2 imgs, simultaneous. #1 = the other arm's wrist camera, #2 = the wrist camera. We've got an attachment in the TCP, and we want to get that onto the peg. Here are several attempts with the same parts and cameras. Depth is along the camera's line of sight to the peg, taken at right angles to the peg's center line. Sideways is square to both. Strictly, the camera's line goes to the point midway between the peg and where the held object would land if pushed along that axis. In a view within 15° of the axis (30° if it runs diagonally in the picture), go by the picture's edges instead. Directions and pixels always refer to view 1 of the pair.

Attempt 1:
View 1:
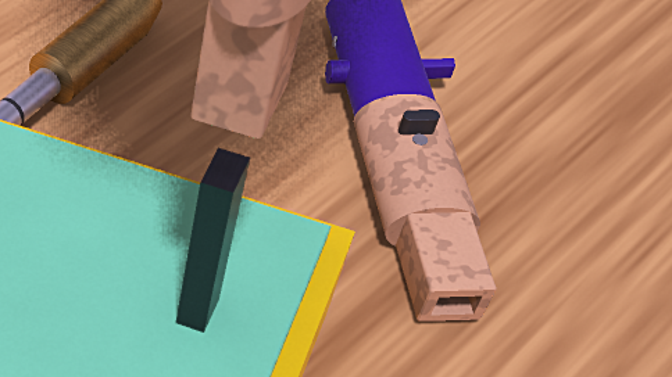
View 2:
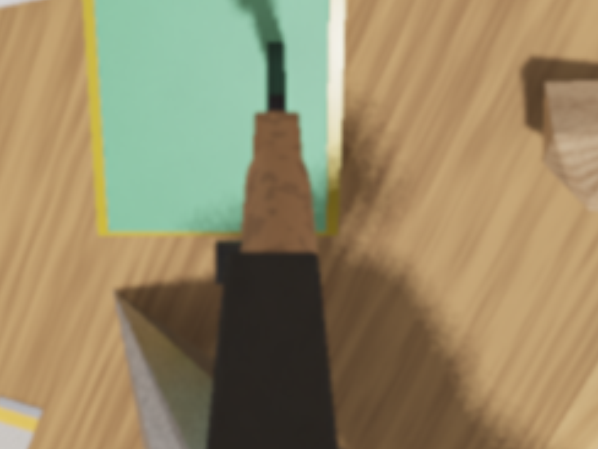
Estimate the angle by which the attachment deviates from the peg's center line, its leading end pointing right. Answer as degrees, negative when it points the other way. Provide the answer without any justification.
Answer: 0.0

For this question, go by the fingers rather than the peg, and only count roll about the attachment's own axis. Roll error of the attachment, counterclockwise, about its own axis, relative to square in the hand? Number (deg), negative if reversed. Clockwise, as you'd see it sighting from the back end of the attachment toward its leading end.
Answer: 0.0

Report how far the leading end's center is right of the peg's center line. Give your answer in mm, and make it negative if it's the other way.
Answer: 0.0

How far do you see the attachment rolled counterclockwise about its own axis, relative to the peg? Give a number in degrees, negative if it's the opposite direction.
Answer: 0.0
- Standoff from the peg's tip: 12.1 mm

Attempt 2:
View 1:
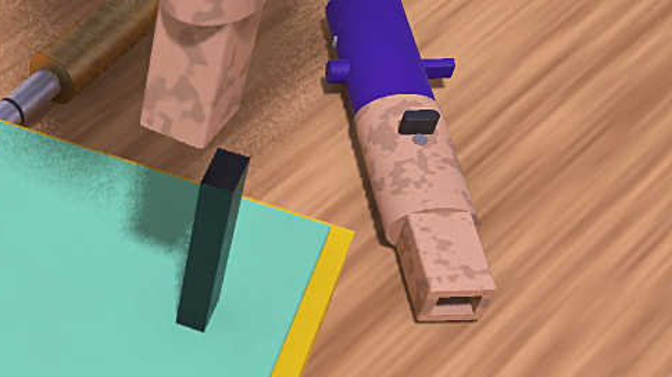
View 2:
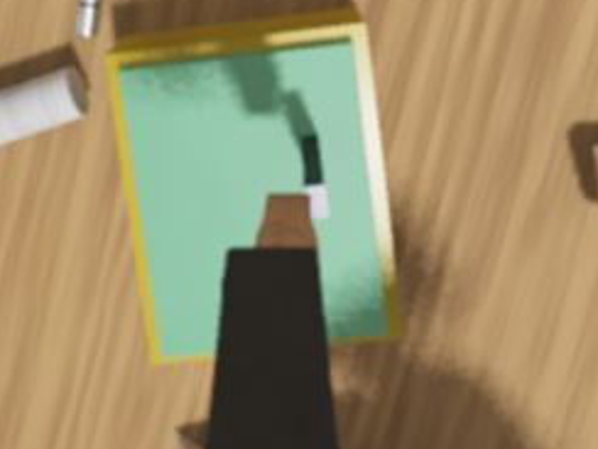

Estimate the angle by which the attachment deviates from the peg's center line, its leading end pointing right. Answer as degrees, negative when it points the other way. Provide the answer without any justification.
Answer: -1.8

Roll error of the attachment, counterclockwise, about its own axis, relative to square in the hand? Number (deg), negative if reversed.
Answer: 0.4

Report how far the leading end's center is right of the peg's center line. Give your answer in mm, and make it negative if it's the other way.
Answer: -5.8

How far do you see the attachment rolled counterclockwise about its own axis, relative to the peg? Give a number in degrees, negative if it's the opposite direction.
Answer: -7.4
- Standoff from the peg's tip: 7.1 mm

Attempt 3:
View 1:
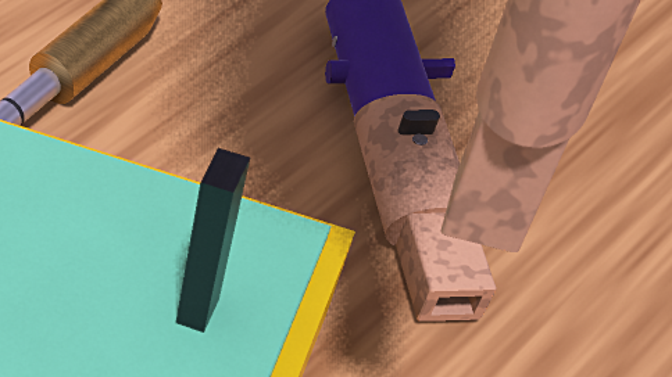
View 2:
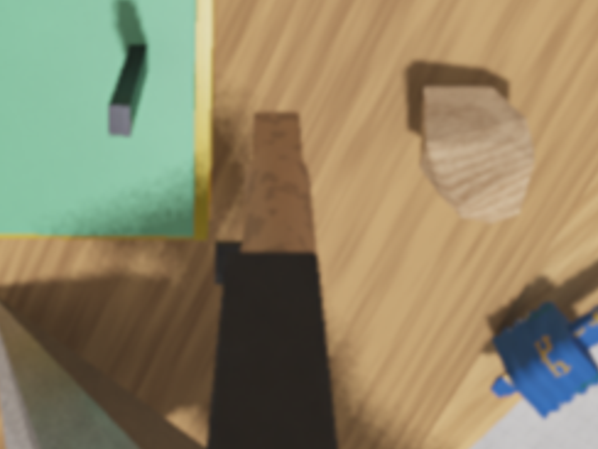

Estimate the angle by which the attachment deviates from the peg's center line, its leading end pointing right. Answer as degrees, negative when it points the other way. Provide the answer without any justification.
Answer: 2.2

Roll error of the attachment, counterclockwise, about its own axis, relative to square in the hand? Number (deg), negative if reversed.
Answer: 0.0

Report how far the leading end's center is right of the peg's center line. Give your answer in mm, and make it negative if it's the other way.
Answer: 32.3

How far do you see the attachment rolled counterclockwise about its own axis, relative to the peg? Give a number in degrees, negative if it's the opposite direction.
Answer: 2.3
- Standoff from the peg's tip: 5.7 mm
